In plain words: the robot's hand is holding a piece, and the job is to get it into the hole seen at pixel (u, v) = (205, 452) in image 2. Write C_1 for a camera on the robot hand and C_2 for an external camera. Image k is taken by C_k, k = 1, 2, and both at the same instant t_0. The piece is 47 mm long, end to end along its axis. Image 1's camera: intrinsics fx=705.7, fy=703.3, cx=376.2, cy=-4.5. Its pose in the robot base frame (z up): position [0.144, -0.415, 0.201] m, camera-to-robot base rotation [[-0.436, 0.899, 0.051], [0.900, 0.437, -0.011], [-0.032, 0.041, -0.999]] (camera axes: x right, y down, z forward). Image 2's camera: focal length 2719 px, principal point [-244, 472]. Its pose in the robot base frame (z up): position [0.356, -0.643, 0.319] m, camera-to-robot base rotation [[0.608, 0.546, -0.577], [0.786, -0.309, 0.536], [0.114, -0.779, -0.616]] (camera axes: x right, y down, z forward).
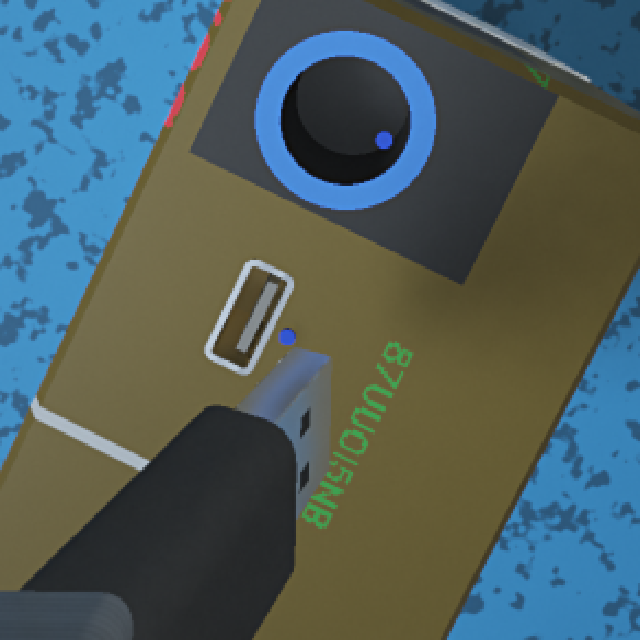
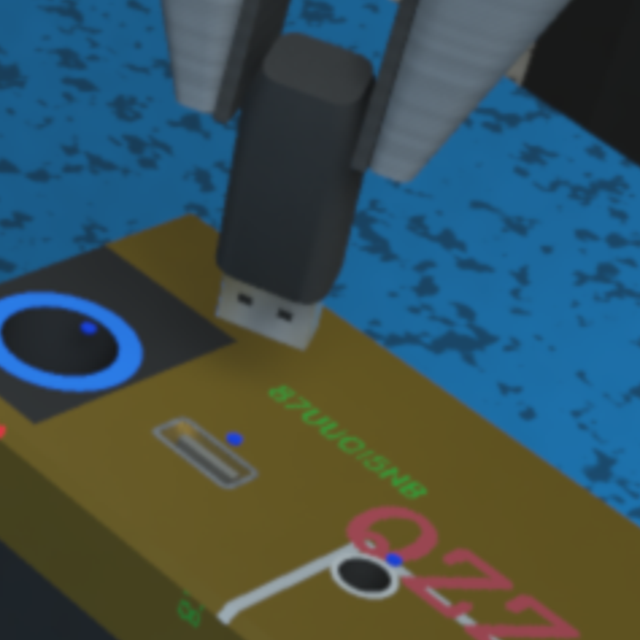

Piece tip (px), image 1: [311, 407]
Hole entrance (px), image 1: [249, 317]
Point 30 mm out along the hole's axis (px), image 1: [170, 500]
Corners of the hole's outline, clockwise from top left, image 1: [252, 264], [288, 281], [245, 369], [210, 352]
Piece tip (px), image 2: [266, 321]
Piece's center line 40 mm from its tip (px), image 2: [309, 111]
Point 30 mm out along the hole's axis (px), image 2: [259, 256]
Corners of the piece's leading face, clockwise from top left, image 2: [229, 291], [318, 326], [304, 352], [215, 316]
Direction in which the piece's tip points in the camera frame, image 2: [0.04, 0.55, 0.84]
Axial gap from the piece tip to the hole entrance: 15.4 mm
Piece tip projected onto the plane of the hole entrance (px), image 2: [239, 418]
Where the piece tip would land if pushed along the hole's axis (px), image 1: [327, 329]
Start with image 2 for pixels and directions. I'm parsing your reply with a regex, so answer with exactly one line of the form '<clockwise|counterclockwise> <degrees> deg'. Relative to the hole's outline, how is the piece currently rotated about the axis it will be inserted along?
counterclockwise 24 deg
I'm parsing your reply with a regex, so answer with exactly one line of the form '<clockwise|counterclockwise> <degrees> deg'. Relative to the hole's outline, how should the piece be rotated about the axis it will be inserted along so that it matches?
clockwise 24 deg
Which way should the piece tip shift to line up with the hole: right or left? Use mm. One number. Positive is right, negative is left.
-3.0
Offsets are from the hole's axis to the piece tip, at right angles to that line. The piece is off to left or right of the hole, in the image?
Right
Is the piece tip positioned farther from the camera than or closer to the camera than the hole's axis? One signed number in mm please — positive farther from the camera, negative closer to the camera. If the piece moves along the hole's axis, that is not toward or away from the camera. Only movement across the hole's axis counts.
9.3
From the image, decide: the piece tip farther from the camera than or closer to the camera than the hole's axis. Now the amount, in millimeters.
Farther, 9.3 mm
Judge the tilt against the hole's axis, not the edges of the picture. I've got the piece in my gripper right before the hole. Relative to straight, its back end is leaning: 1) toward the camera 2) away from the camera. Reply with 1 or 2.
1
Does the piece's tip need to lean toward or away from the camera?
It needs to lean toward the camera.
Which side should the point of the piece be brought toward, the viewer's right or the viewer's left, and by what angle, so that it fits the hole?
The viewer's left, 3°
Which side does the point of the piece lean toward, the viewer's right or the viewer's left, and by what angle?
The viewer's right, 3°
